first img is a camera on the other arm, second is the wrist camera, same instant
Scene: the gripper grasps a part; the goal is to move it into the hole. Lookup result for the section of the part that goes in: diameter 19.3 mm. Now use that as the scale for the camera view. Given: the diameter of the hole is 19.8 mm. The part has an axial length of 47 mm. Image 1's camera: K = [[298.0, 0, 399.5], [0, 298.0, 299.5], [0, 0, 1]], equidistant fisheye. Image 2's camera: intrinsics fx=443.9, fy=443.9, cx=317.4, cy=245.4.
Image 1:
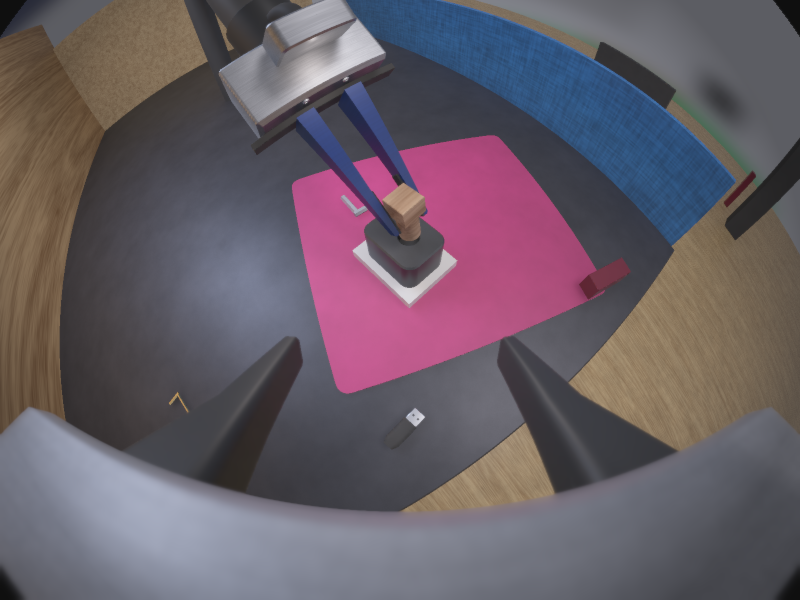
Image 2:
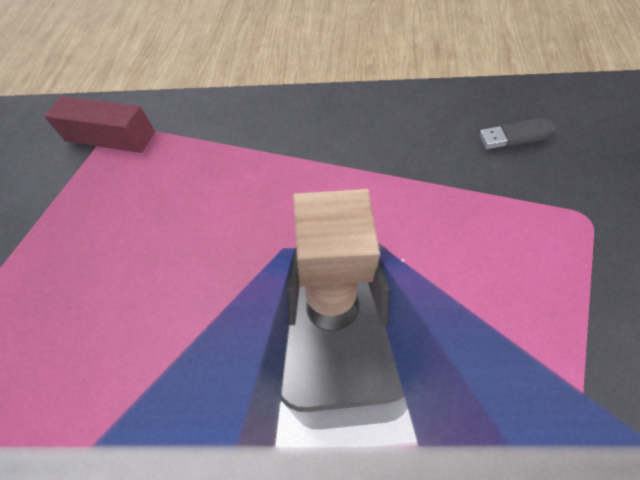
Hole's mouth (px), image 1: (408, 236)
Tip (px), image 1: (409, 231)
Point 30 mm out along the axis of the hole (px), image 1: (408, 215)
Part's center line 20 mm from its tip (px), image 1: (407, 218)
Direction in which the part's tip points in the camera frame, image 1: [0.13, 0.33, 0.93]
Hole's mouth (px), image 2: (332, 305)
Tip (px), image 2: (330, 291)
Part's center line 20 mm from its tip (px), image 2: (332, 266)
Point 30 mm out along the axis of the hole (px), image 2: (323, 268)
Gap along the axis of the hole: 9 mm
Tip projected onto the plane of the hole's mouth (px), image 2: (333, 301)
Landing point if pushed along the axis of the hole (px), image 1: (409, 237)

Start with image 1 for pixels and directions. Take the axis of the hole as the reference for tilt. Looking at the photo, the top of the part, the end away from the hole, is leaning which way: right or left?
left

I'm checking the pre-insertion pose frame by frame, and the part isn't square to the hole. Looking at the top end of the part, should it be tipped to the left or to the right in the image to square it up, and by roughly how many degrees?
To the right, about 6°

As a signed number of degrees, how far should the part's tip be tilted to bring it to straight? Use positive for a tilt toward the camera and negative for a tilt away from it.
+4°

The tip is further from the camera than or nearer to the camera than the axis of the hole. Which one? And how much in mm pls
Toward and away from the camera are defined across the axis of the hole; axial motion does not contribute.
1 mm nearer

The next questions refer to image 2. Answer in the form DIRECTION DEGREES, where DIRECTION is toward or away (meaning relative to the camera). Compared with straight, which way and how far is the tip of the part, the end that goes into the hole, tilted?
away 2
